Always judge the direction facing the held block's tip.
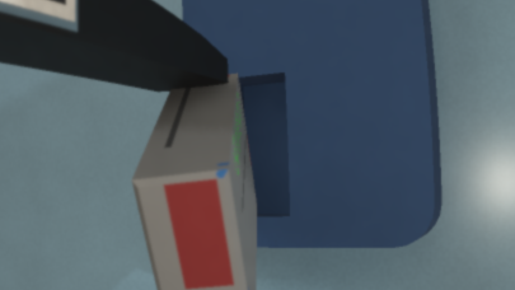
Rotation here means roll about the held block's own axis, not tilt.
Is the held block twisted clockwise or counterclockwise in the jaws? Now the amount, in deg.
clockwise, 5 degrees
